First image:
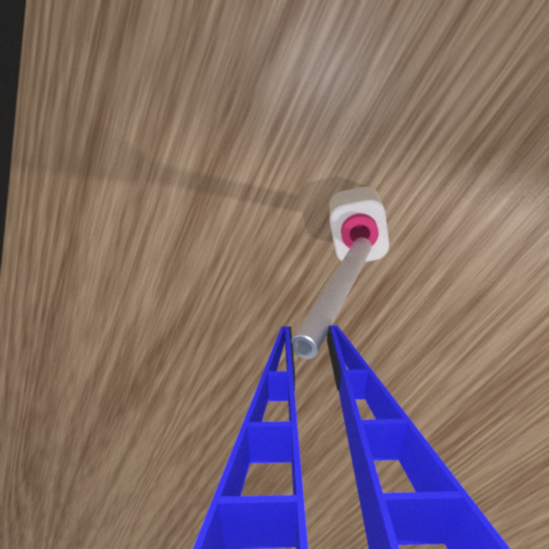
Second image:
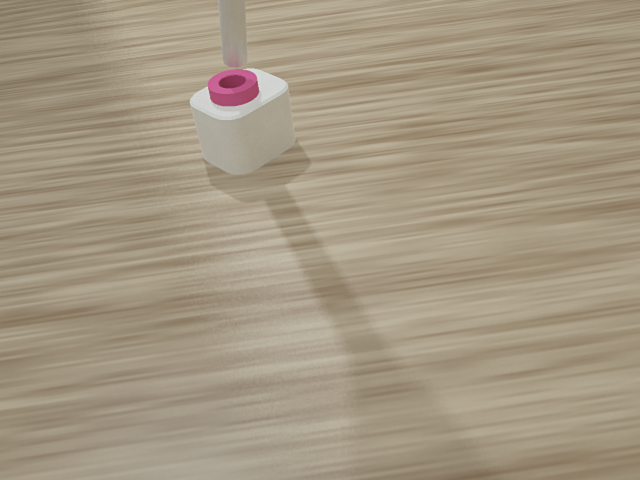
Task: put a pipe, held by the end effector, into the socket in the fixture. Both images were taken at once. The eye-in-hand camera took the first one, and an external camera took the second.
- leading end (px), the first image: (362, 246)
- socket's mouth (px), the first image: (359, 234)
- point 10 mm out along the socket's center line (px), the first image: (361, 241)
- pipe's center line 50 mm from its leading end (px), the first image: (340, 284)
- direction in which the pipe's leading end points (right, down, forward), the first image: [0.40, -0.43, 0.81]
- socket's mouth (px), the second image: (232, 81)
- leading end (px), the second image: (235, 59)
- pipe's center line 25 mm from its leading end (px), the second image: (232, 12)
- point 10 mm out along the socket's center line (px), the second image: (228, 60)
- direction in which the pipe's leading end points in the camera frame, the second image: [-0.06, 0.56, 0.83]
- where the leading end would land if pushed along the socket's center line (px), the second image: (238, 77)
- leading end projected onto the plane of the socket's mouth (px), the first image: (361, 240)
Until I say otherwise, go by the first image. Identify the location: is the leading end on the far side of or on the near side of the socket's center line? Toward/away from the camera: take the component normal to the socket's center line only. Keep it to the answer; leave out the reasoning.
far side
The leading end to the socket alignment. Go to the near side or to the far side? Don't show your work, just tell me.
near side
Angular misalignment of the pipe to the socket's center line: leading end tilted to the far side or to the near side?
far side
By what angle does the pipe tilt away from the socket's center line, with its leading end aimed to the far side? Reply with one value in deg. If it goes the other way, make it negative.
5.7
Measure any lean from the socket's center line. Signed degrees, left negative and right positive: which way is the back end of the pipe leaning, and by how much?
-16.1°
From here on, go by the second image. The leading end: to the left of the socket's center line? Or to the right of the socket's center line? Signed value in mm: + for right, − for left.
3.1
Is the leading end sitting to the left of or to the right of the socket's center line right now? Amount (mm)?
right, 3.1 mm
